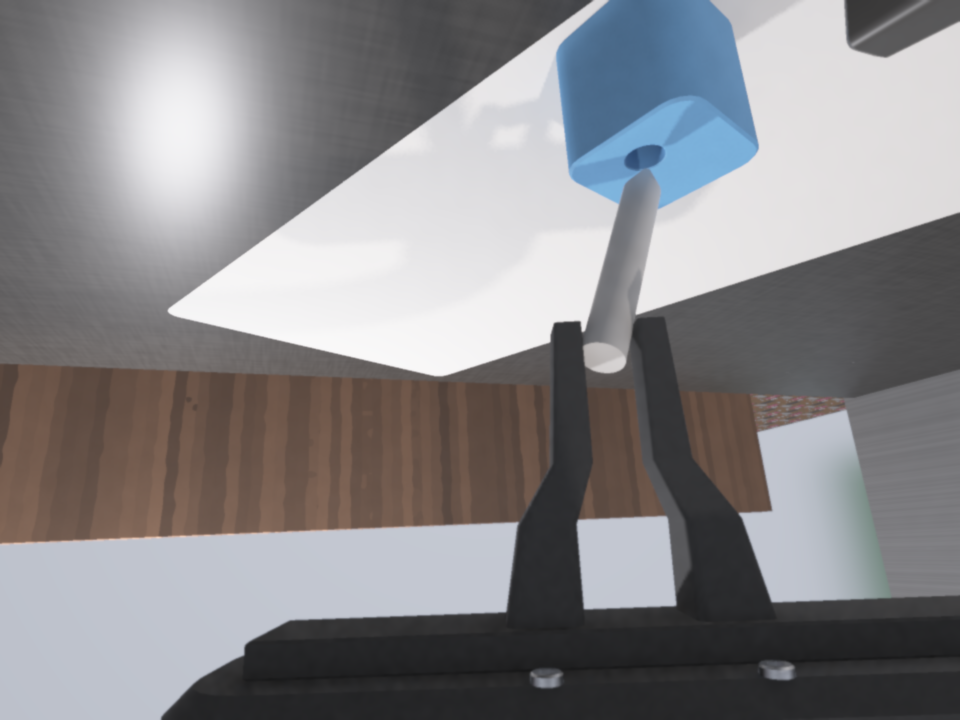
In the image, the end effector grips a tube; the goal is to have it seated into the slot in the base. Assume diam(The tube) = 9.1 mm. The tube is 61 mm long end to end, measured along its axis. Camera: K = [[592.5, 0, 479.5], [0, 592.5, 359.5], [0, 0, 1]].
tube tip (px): [646, 172]
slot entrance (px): [645, 158]
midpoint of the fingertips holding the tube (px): [605, 326]
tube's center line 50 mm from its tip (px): [611, 315]
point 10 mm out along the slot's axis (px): [650, 192]
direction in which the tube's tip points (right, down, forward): [0.30, -0.77, 0.57]
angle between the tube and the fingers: 29.3 degrees
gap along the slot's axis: 4.0 mm
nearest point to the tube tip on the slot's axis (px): [647, 171]
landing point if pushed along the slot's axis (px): [644, 158]
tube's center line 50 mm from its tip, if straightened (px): [676, 361]
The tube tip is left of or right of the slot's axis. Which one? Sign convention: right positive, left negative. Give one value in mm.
-0.3
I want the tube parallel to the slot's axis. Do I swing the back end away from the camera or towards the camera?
away
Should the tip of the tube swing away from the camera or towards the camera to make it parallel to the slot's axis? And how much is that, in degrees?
towards, 24.9 degrees
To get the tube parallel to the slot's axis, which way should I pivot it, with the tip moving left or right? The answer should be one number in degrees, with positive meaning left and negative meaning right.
12.7
